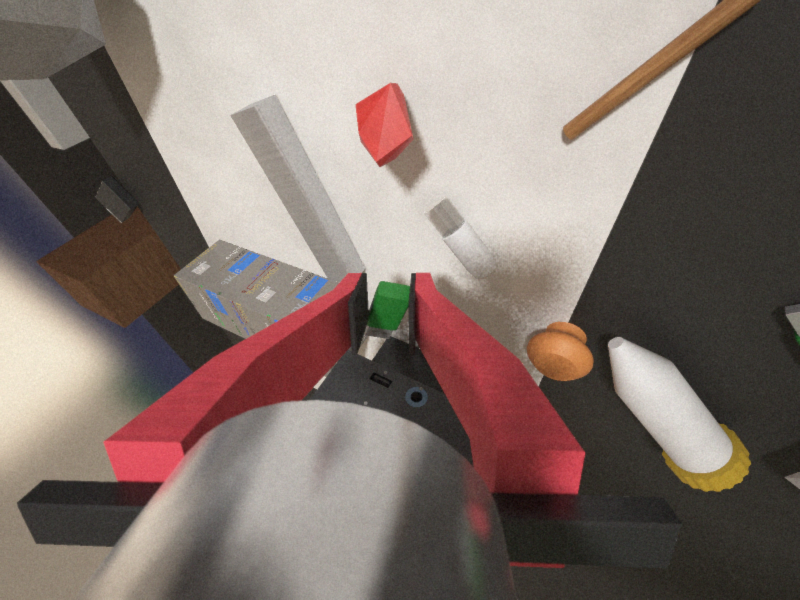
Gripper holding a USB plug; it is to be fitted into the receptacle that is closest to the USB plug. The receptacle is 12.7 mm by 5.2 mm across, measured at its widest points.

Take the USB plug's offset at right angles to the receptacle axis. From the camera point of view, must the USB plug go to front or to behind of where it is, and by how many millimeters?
To front, 1.9 mm

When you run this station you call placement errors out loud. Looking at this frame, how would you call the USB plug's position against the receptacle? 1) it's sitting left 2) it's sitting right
2

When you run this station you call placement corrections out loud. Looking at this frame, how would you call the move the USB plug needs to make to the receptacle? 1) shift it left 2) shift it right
1

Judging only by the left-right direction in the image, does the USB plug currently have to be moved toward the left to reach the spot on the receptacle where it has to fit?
Yes

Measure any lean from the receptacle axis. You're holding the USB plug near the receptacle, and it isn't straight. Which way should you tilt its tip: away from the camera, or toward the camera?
toward

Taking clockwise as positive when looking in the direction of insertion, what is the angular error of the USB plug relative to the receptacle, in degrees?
-26°

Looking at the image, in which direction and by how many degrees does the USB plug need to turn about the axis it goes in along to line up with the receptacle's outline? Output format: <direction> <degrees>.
clockwise 26

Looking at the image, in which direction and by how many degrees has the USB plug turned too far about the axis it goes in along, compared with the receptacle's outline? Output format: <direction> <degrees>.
counterclockwise 26

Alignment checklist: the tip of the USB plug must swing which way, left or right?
right

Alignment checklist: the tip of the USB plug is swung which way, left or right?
left

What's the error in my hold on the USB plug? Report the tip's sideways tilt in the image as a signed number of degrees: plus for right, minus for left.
-14°
